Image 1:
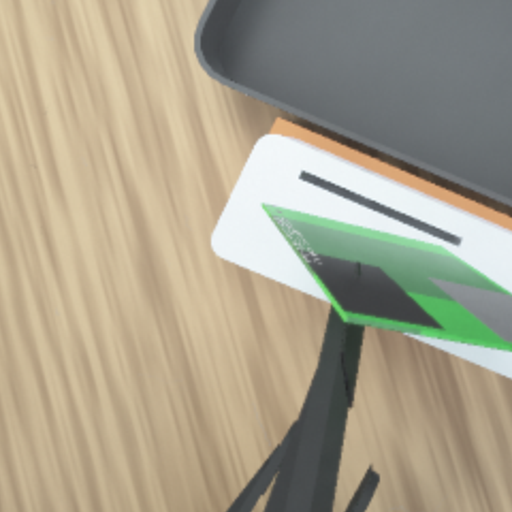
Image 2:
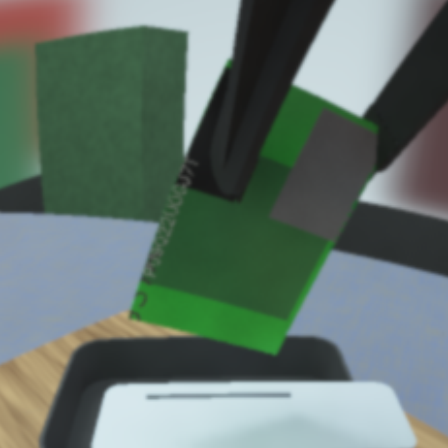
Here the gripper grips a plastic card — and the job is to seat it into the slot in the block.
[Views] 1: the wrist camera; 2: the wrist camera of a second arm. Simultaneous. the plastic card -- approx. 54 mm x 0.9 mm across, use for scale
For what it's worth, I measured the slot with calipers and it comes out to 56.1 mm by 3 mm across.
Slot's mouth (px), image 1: (381, 208)
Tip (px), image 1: (356, 226)
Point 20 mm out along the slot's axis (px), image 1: (380, 213)
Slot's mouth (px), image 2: (219, 395)
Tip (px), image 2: (204, 336)
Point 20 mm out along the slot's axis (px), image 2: (219, 350)
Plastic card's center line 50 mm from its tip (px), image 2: (264, 202)
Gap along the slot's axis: 29 mm
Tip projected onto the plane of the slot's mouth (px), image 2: (206, 404)
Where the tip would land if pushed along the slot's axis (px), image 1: (359, 217)
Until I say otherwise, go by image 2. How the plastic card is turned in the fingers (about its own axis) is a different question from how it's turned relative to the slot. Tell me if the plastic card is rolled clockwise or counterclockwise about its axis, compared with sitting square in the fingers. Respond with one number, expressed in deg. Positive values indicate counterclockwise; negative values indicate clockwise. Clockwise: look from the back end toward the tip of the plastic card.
-18
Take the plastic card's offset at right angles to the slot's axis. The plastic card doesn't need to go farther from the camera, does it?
Yes, it does.
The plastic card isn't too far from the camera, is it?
No, it isn't.
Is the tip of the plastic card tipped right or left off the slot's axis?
Left
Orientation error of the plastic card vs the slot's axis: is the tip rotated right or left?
Left
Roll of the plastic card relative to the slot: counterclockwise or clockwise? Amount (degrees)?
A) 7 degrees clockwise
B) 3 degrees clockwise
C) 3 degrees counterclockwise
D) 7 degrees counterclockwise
D
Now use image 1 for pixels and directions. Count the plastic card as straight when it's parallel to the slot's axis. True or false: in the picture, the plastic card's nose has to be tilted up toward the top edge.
False
